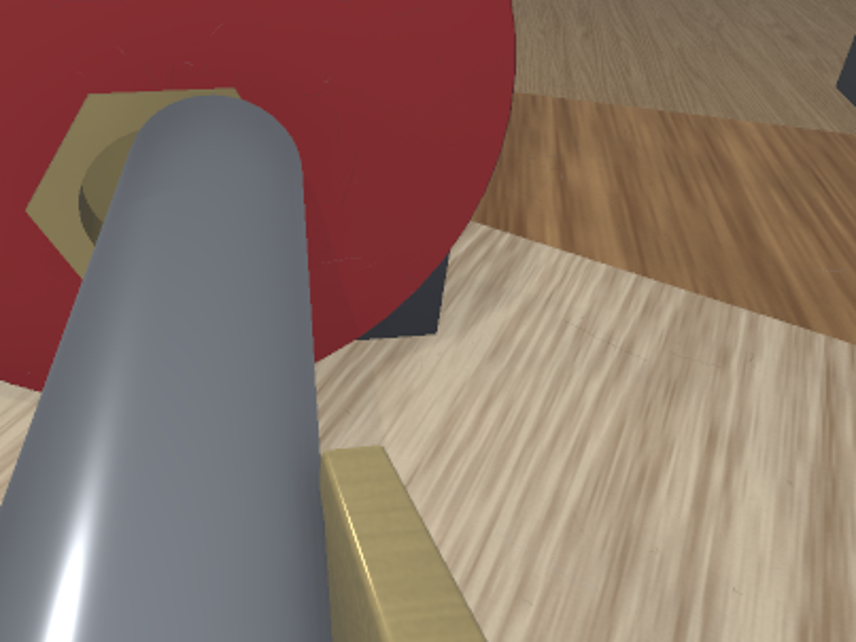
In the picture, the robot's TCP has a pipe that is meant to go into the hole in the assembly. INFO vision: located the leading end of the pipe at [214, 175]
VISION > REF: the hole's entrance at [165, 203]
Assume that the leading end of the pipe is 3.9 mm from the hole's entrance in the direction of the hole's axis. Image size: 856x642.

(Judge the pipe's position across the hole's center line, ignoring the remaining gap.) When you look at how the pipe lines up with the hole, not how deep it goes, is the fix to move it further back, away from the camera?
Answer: Yes
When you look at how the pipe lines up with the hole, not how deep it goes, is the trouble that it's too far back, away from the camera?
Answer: No
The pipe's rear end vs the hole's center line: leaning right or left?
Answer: left
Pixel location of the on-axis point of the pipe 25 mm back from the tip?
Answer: [205, 238]
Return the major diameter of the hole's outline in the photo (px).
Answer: 172
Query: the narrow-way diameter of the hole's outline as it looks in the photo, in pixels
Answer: 147
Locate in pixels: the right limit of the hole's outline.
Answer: [249, 187]
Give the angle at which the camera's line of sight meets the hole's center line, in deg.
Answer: 31
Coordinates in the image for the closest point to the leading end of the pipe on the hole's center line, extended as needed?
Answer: [166, 212]
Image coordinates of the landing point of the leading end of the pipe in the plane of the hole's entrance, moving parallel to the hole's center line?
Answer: [212, 167]
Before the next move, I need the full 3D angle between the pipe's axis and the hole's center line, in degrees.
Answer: 11
